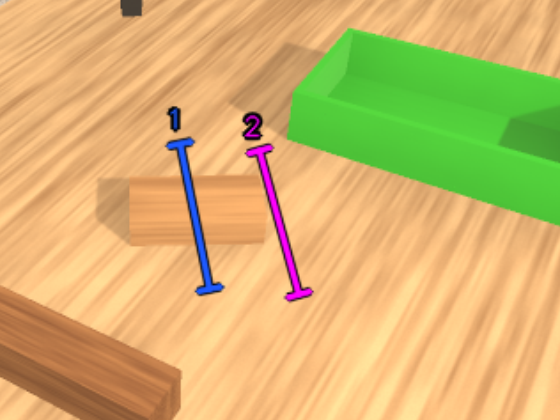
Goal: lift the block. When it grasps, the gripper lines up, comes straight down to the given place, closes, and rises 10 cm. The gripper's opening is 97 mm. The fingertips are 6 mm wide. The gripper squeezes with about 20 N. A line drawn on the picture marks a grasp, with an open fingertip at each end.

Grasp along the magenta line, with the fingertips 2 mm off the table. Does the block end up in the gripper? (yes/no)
no
